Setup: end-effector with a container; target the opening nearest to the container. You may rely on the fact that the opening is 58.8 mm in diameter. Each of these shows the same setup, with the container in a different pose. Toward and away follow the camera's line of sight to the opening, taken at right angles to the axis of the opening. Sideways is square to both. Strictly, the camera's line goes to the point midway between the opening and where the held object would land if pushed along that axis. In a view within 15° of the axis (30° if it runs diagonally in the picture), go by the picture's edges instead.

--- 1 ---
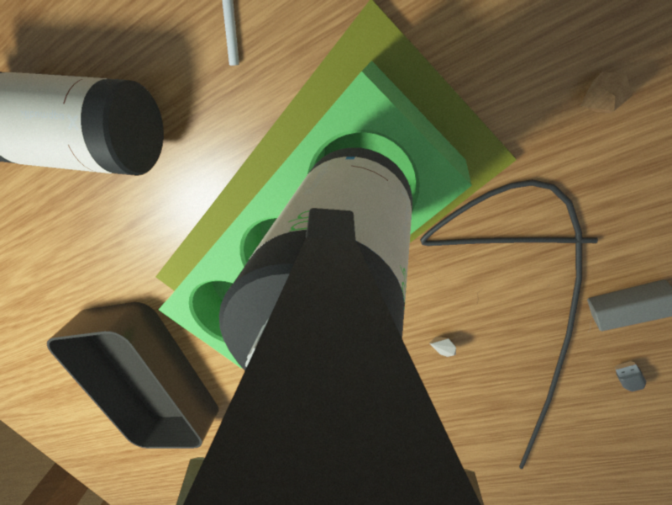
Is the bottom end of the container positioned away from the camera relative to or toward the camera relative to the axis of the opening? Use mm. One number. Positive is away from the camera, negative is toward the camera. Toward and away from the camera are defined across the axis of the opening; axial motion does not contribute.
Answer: 0
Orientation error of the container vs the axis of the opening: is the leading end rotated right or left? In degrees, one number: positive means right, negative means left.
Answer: 0

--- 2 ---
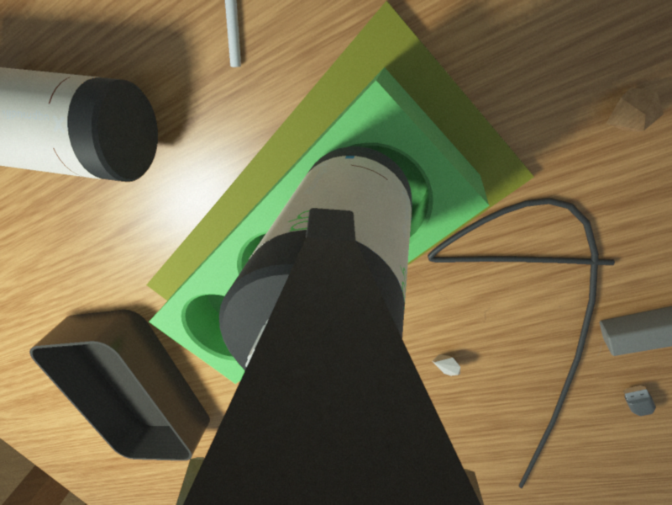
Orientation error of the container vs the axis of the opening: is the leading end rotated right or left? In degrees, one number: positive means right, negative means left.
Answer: 0

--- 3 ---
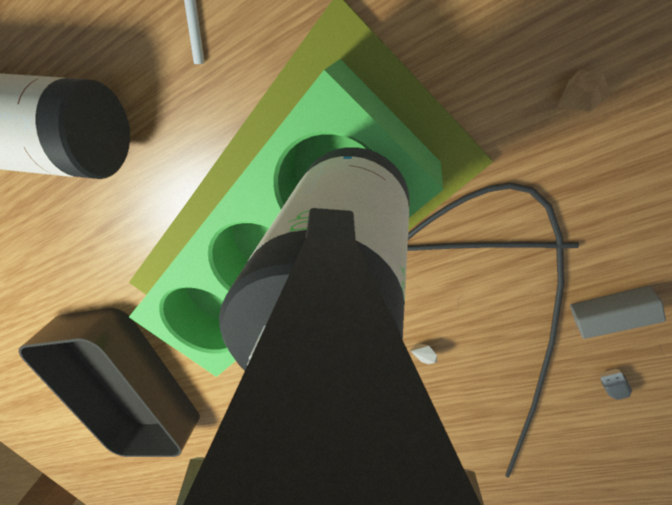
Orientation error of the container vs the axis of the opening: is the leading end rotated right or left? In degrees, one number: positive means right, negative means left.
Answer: -1

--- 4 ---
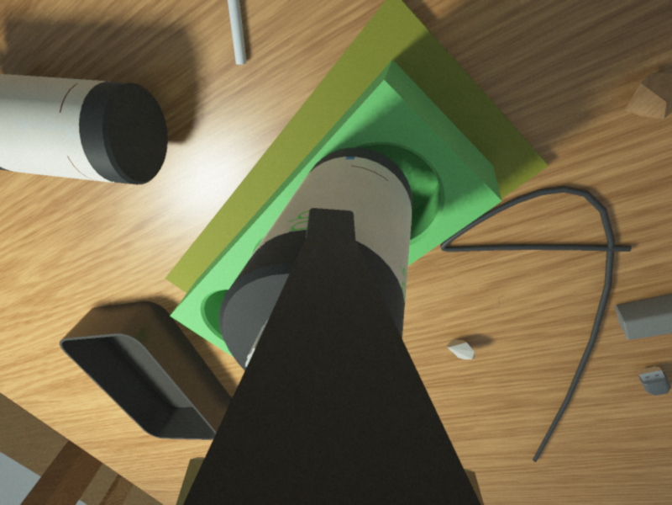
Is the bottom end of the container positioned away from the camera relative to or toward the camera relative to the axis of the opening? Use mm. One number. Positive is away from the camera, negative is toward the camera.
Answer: 2

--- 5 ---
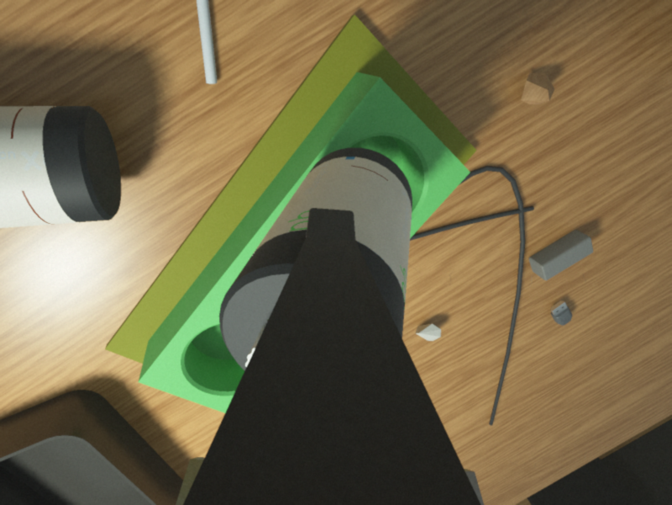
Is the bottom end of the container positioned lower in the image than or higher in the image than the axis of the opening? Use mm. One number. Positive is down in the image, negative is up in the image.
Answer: -2
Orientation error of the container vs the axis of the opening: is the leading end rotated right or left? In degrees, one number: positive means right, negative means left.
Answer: 25

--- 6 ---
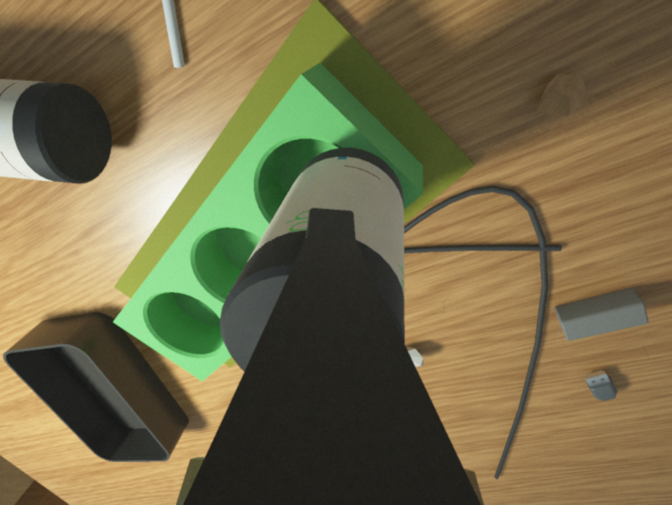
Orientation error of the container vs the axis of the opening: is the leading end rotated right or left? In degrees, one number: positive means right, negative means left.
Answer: -2

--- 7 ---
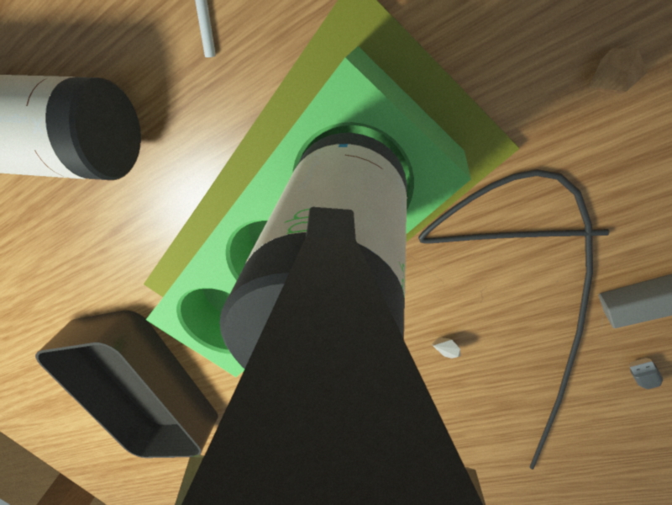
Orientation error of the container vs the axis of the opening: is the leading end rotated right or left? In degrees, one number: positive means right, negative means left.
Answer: -3

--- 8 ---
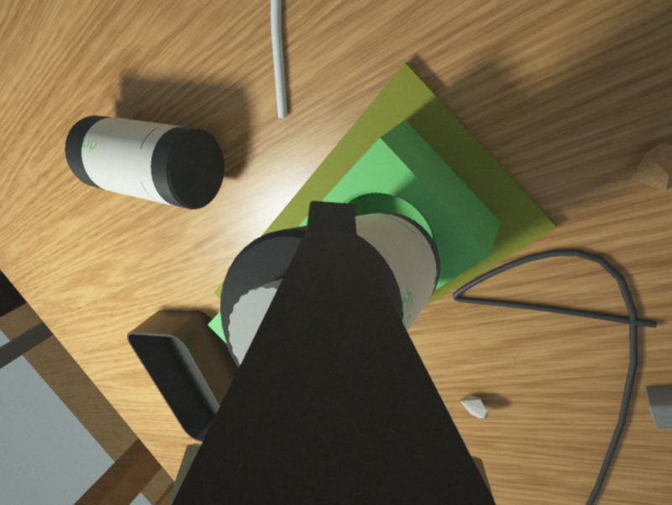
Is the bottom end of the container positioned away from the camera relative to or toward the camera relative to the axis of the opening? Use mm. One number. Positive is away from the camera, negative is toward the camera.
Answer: 1
